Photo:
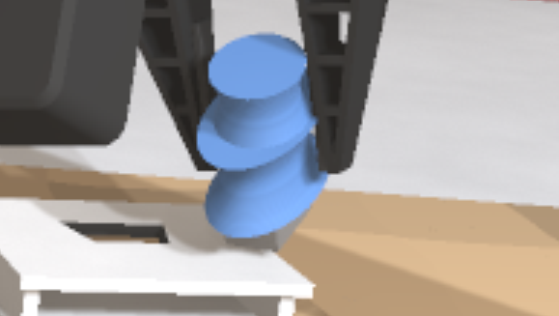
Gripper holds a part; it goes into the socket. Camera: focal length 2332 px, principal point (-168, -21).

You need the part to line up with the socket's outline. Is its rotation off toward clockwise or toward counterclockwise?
It's off toward counterclockwise.
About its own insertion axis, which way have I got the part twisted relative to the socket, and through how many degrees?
Counterclockwise, through 41 degrees.
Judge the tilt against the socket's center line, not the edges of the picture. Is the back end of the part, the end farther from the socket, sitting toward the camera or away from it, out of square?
Toward the camera
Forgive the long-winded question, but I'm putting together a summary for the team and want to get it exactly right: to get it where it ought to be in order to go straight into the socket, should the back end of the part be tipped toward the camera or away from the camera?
Away
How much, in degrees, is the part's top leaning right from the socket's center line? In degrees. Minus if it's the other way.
-10
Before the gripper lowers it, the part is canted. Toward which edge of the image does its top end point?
Left
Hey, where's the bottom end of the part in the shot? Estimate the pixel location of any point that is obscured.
(271, 224)
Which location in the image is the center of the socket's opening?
(121, 232)
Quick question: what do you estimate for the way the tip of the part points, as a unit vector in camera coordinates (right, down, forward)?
[0.18, 0.79, 0.58]
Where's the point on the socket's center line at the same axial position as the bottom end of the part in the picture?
(124, 206)
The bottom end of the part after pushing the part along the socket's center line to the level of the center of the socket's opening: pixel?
(268, 250)
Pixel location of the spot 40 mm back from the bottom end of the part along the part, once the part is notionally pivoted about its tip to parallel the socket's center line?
(295, 33)
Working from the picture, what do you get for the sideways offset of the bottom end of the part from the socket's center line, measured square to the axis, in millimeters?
30.2 mm
